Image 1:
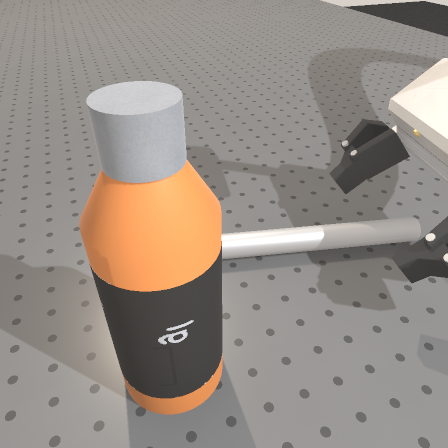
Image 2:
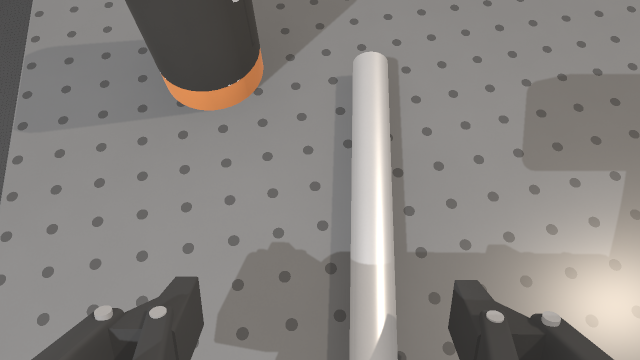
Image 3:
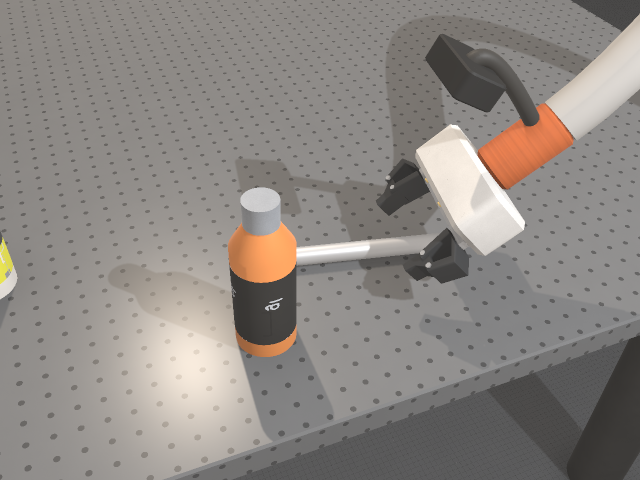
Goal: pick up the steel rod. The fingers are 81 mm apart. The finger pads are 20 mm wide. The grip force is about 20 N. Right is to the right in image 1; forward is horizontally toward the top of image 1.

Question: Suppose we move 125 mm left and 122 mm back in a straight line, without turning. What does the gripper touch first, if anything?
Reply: The bottle
